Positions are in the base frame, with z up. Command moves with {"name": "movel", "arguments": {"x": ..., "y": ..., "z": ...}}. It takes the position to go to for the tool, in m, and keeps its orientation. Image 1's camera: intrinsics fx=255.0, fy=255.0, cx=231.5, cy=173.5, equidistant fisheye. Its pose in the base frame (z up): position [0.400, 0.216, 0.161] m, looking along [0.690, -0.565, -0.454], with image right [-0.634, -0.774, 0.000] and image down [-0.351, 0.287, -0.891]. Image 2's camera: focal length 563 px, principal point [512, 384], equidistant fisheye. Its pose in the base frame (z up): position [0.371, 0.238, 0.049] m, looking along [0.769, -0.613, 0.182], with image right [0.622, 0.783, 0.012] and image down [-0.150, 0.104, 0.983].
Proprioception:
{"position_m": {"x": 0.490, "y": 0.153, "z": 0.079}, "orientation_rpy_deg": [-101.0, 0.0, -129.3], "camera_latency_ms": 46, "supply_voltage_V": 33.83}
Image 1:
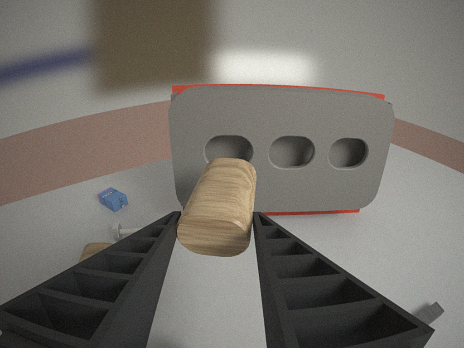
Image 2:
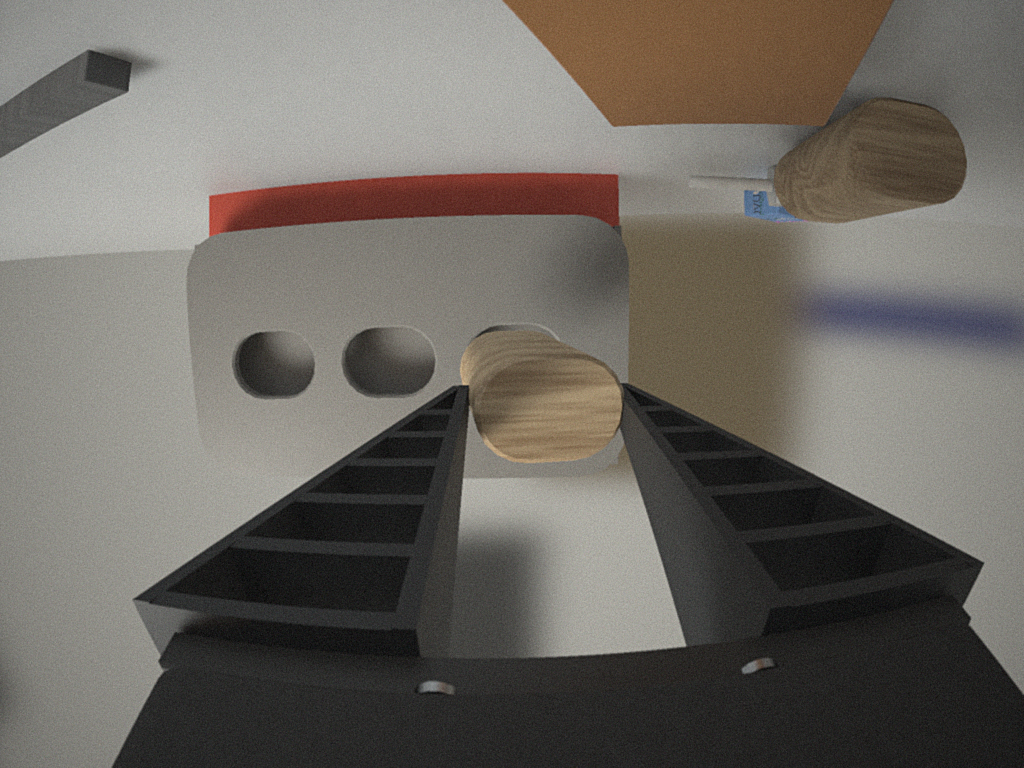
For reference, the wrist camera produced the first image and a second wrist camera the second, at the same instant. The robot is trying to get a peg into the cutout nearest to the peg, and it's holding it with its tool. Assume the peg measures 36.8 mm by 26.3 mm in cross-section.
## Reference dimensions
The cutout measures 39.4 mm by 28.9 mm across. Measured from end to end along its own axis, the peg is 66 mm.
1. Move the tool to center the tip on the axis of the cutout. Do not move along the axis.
{"name": "movel", "arguments": {"x": 0.491, "y": 0.154, "z": 0.081}}

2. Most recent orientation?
[-101.0, 0.0, -129.3]
